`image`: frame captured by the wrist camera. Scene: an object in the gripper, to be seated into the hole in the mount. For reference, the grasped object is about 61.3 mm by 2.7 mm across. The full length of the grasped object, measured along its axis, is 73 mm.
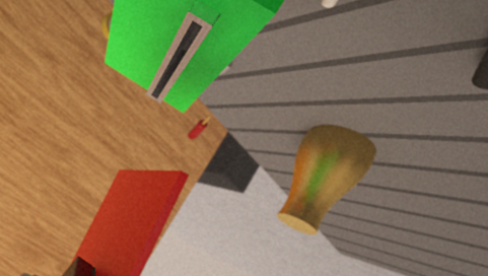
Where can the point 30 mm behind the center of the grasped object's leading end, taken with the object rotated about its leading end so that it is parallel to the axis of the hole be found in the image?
(100, 241)

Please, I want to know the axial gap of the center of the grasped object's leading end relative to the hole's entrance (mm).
40 mm

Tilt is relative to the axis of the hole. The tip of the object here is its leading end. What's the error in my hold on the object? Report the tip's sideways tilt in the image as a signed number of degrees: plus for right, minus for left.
-6°

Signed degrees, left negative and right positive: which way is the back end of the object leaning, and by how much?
+6°

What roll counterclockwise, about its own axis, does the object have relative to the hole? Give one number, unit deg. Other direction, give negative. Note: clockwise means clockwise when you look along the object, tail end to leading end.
-13

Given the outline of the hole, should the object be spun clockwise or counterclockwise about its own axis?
Counterclockwise

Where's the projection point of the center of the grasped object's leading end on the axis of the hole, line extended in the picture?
(114, 151)

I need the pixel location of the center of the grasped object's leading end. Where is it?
(146, 171)

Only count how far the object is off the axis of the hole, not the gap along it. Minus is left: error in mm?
14 mm

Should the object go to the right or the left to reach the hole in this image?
The left

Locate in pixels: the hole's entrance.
(170, 68)

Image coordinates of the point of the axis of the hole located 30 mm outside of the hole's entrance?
(129, 129)

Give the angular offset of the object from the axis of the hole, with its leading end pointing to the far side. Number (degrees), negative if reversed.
-4

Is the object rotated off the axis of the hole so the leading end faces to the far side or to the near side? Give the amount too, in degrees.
Near side, 4°

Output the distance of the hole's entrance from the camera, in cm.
14.4 cm

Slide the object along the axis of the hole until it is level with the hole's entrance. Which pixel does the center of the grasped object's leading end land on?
(201, 86)

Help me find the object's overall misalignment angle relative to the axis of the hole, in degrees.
7°
